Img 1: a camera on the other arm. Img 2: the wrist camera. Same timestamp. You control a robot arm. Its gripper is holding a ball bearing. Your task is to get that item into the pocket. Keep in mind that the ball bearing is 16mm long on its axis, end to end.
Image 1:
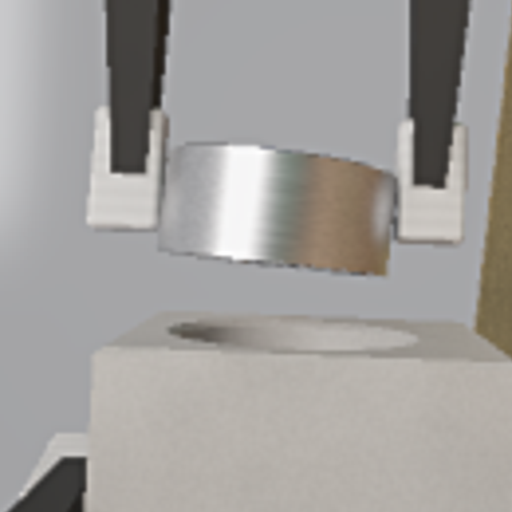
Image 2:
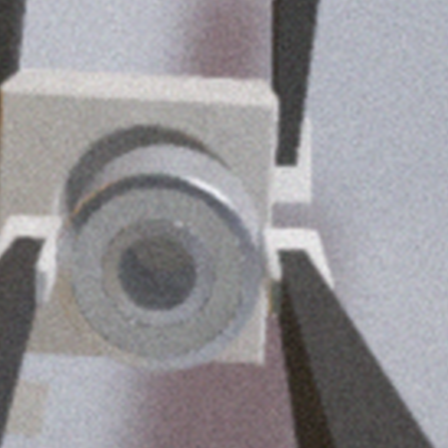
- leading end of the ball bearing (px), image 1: (272,264)
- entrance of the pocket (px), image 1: (293,333)
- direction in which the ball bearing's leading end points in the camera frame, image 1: [-0.11, 0.98, -0.13]
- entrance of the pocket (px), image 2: (147,218)
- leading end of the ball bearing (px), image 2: (165,237)
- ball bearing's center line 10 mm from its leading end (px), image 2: (160,258)
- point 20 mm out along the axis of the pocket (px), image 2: (143,252)
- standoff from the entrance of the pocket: 0.0108 m
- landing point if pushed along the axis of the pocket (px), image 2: (166,220)
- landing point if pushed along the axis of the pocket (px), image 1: (268,332)
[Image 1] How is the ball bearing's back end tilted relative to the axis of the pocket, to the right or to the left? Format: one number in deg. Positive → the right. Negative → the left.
+4
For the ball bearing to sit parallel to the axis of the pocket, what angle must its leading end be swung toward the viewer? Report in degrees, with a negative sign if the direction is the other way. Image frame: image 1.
-4
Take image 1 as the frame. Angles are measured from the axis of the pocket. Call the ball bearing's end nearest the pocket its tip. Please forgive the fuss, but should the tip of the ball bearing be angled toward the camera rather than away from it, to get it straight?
No
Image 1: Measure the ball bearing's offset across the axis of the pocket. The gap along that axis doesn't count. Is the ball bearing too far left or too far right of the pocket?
left
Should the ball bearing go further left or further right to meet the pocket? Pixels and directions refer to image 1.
right
